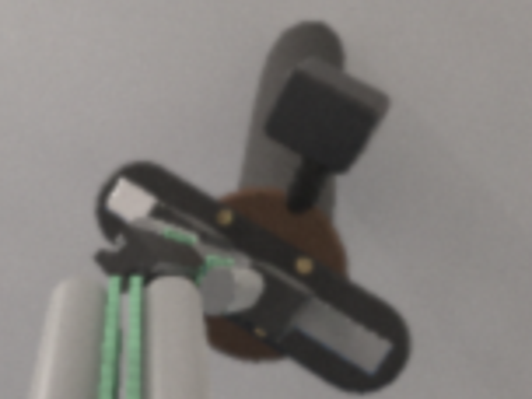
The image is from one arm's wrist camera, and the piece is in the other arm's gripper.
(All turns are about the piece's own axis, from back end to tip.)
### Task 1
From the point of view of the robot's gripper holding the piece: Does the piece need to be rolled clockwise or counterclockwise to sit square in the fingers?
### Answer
Clockwise
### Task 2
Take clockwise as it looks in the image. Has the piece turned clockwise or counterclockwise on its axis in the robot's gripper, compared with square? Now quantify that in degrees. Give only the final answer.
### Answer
Clockwise, 17°
